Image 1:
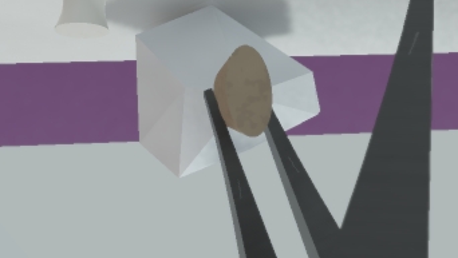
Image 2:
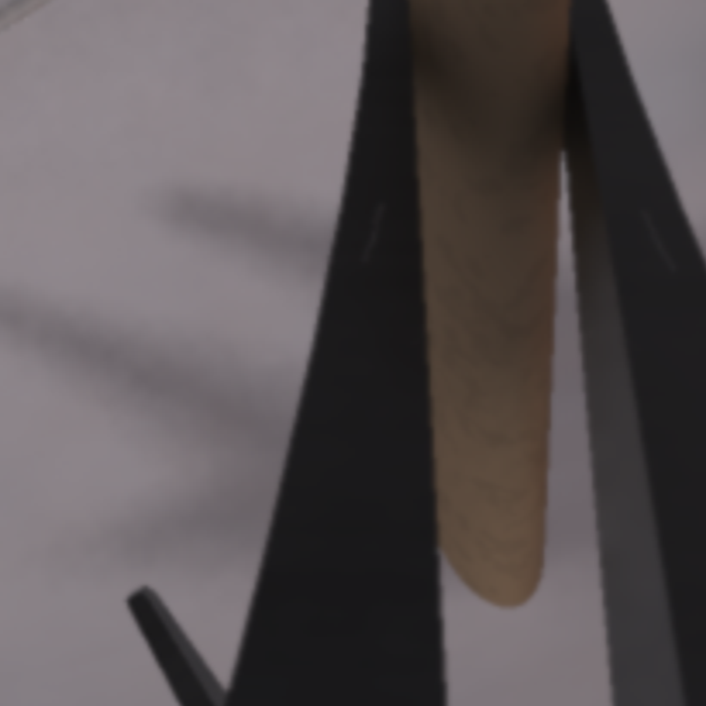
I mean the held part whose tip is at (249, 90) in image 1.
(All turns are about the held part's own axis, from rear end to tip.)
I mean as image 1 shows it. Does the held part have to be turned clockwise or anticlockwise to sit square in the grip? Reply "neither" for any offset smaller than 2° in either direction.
Anticlockwise
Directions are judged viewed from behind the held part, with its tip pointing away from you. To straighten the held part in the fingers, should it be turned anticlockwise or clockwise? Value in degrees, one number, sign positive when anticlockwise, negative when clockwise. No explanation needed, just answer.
-14
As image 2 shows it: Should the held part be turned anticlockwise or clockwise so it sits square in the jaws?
Clockwise
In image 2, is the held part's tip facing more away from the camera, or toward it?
Away
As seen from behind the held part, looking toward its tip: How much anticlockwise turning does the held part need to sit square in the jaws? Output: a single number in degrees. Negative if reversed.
-14
